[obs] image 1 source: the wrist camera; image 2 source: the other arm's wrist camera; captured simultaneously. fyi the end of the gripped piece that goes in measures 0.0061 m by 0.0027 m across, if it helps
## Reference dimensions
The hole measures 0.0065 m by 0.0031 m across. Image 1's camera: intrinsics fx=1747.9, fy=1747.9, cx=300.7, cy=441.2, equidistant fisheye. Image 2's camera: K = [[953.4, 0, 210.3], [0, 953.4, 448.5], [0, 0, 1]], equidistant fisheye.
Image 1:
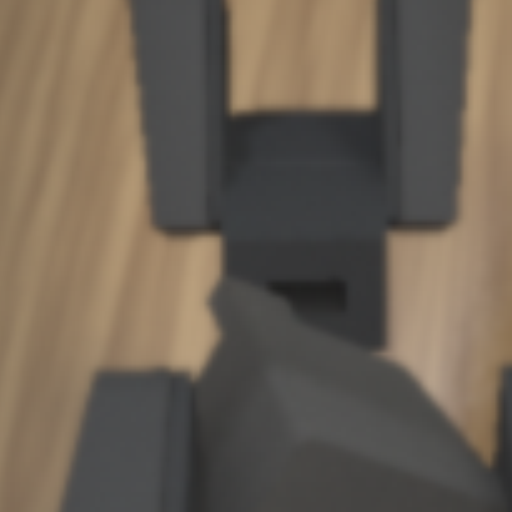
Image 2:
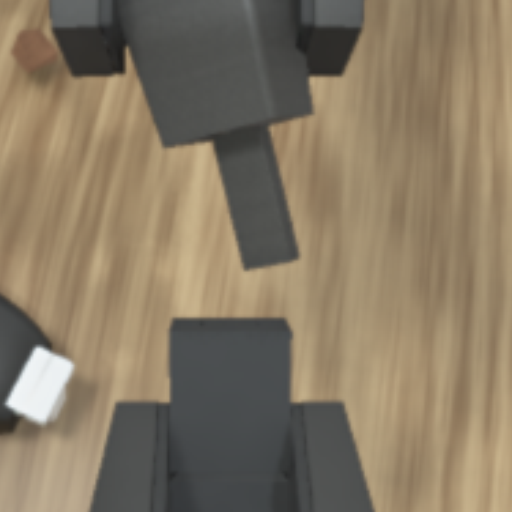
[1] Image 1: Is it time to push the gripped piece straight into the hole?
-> No. Swing the gripped piece's back end 13.8° to the left, pivoting on its tip. Twist it 30.5° anticlockwise, as seen from its back end. Shift the gripped piece 4.7 mm to the right and 3.1 mm away from the viewer. Then push it straight in.
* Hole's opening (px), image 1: (305, 297)
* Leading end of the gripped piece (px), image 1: (246, 299)
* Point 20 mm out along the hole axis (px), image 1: (307, 419)
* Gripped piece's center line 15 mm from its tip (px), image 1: (292, 395)
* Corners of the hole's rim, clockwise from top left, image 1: (265, 280), (345, 279), (345, 313), (266, 314)
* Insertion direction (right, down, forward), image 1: [0.00, -0.51, 0.86]
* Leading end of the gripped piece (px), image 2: (272, 265)
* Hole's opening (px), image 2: (229, 323)
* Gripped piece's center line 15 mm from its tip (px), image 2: (240, 133)
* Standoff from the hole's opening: 7.1 mm
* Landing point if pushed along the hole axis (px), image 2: (271, 328)
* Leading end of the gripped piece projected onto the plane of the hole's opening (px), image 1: (248, 261)
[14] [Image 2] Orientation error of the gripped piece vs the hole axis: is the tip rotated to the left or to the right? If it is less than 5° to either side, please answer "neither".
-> Right
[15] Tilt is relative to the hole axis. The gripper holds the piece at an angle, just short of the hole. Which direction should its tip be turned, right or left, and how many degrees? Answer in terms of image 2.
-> Left, 13.8 degrees
